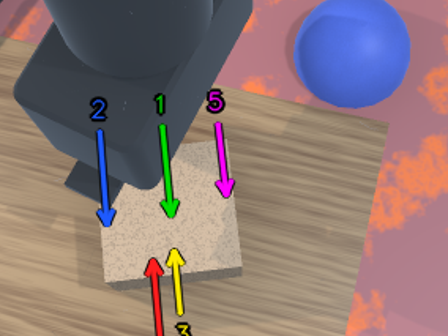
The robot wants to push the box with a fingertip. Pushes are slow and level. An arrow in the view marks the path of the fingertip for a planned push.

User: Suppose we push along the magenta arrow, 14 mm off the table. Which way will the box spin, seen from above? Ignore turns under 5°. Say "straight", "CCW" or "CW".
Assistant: CW
